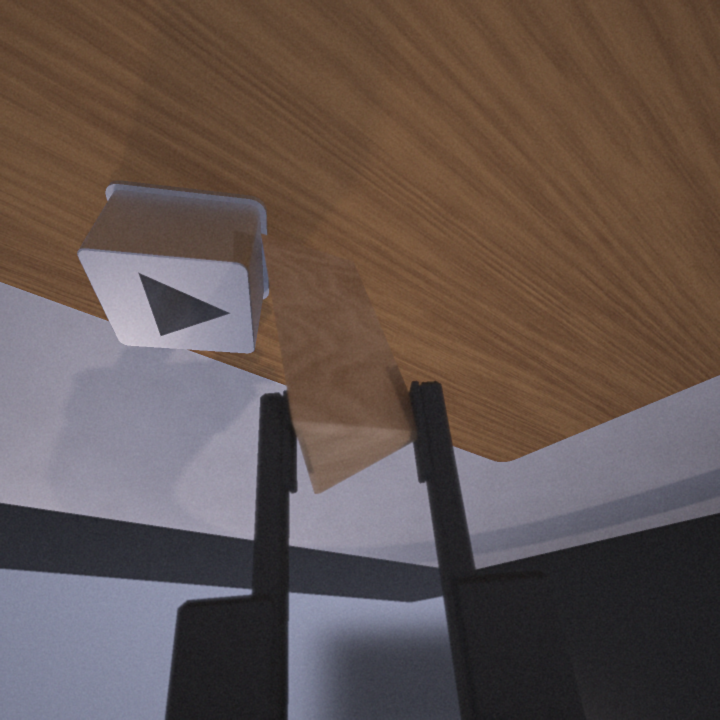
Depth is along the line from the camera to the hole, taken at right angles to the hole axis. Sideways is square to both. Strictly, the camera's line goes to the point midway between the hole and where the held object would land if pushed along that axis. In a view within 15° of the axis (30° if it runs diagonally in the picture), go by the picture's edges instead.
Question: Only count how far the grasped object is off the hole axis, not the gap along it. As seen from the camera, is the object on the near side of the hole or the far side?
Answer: near
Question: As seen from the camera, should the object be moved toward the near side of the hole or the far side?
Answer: far
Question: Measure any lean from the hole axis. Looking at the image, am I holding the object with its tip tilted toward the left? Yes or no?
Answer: Yes
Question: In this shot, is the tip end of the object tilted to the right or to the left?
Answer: It's tilted to the left.
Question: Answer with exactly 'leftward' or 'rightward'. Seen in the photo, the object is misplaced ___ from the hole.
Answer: rightward
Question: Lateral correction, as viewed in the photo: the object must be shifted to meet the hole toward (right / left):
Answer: Left
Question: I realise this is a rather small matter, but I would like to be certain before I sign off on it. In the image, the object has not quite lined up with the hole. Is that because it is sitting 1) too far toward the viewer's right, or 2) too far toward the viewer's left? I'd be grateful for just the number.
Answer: 1
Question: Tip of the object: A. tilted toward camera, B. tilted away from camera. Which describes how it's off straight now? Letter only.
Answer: B
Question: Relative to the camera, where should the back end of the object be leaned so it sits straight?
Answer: Away from the camera
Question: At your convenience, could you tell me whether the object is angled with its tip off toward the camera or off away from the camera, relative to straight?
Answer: Away
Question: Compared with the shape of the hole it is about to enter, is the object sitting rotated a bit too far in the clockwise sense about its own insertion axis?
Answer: No
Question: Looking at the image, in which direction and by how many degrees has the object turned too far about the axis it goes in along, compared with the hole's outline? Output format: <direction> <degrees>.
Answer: counterclockwise 11
